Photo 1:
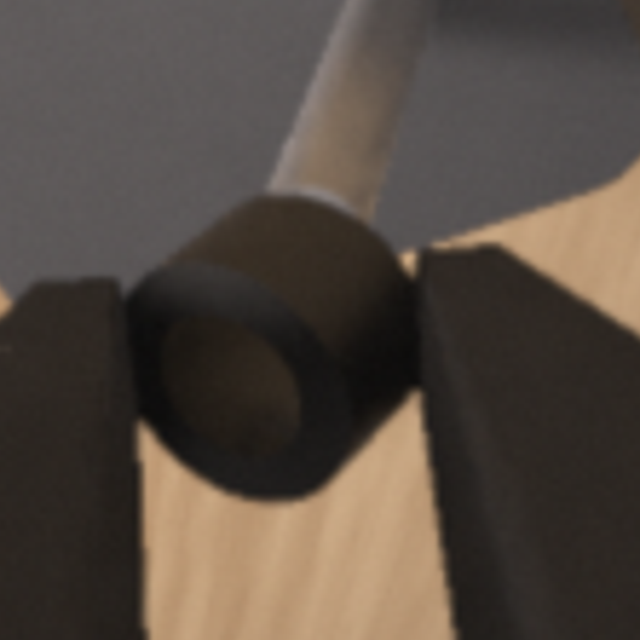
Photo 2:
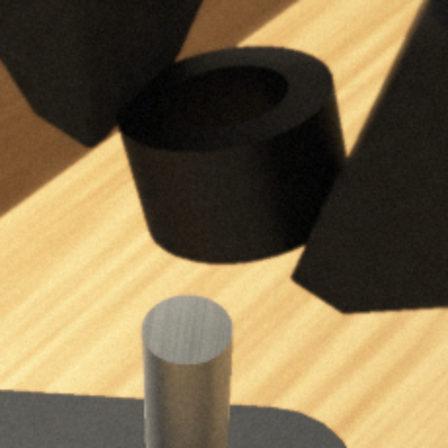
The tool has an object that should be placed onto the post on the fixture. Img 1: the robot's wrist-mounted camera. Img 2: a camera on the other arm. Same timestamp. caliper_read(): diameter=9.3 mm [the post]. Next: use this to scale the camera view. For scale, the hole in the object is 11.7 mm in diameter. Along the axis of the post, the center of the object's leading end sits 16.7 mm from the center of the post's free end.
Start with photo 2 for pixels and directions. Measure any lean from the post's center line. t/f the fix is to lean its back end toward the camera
true

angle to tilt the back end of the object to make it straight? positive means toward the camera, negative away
+13.8°
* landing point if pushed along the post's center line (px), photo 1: (356, 191)
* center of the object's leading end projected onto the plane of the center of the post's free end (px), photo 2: (245, 316)
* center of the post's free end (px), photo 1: (309, 232)
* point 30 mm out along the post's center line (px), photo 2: (188, 113)
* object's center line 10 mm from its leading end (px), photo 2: (230, 115)

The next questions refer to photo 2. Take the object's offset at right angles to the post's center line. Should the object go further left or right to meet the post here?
left

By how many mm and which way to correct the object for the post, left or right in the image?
5.9 mm left

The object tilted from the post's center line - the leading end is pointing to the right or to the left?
right

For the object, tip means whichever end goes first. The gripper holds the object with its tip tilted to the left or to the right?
The tip is tilted to the right.

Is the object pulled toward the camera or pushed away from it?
pushed
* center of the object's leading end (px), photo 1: (315, 309)
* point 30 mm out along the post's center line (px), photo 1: (222, 462)
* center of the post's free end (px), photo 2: (187, 329)
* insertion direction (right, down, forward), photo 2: [-0.17, 0.66, 0.73]
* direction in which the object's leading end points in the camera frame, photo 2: [0.09, 0.80, 0.59]
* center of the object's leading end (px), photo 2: (251, 206)
